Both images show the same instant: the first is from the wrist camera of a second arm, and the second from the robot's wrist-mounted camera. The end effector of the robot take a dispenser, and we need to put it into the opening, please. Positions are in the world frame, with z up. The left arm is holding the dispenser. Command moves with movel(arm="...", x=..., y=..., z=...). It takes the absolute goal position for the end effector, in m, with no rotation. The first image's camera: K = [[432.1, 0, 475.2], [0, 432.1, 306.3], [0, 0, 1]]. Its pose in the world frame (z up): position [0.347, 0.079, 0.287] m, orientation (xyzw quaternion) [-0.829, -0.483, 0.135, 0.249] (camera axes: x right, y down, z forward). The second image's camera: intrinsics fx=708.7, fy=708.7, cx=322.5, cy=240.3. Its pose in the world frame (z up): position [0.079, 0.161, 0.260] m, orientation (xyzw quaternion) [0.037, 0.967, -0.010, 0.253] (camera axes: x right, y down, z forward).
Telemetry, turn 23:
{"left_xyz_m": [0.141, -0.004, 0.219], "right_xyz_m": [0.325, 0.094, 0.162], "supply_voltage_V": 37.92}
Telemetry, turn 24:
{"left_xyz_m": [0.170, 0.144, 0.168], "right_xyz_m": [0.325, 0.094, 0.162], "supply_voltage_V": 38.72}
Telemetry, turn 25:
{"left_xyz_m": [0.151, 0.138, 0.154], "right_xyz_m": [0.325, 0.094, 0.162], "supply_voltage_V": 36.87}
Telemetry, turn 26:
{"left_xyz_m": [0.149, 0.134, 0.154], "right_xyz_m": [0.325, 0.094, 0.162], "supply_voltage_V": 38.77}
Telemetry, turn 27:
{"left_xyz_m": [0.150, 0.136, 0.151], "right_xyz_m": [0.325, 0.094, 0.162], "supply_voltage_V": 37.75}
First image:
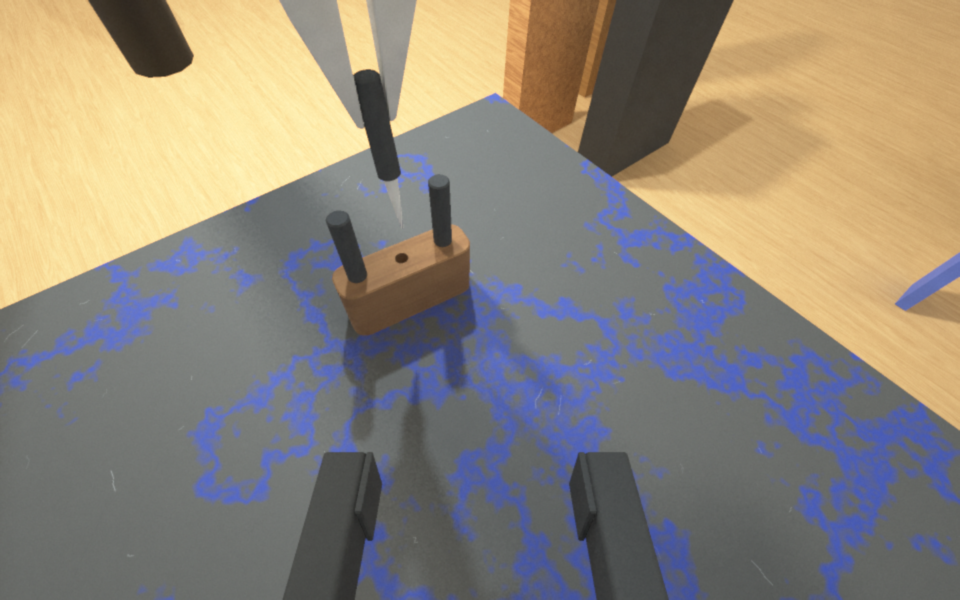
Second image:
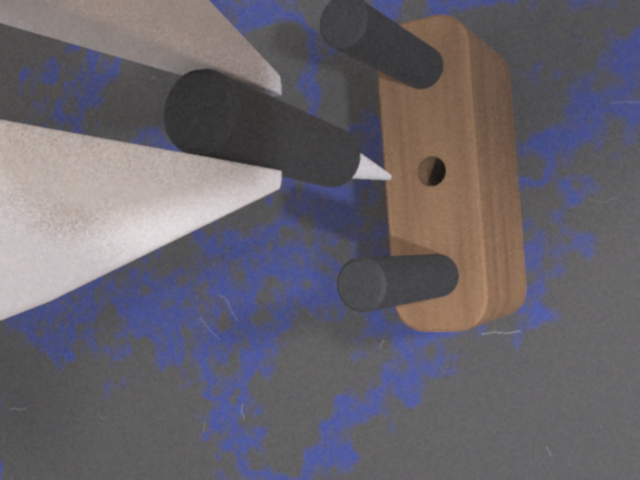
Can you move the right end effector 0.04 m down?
movel(arm="right", x=0.325, y=0.094, z=0.122)

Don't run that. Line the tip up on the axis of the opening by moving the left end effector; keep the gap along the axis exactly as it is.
movel(arm="left", x=0.149, y=0.132, z=0.151)
